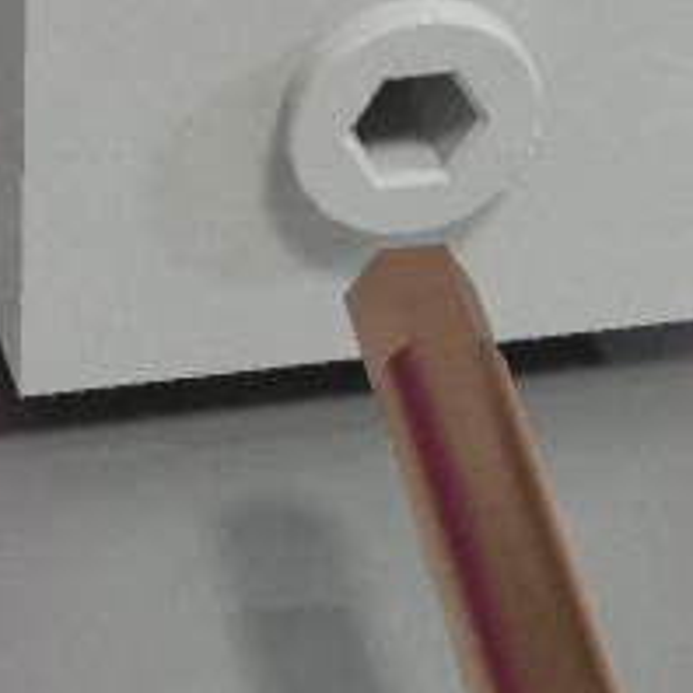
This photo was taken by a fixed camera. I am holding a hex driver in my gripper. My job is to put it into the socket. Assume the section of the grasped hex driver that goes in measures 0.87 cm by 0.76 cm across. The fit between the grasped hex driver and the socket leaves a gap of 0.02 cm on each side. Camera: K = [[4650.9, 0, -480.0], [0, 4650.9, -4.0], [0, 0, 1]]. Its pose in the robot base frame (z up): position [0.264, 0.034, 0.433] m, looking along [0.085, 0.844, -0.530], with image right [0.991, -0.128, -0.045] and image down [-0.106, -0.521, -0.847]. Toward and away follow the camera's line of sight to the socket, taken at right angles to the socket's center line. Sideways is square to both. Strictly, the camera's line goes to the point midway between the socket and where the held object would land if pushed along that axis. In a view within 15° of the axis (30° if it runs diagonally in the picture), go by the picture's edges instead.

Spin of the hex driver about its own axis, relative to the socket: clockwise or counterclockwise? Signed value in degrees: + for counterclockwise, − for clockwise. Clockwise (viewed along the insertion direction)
2
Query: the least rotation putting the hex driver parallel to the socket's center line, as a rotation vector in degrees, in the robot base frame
[-4, 0, 4]
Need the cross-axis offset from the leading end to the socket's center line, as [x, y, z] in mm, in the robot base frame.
[6.2, 0.0, -0.5]
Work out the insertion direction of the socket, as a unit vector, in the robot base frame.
[0.00, 1.00, 0.00]
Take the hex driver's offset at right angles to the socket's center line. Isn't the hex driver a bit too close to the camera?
Yes
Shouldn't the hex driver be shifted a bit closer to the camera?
No
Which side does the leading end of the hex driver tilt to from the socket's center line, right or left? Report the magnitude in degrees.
5 degrees right
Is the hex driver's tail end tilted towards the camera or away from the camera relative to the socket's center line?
away
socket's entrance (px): (416, 129)
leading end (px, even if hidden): (407, 286)
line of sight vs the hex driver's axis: 42 degrees
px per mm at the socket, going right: 14.6
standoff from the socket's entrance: 18.5 mm
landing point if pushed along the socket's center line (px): (330, 133)
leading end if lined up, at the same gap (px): (497, 282)
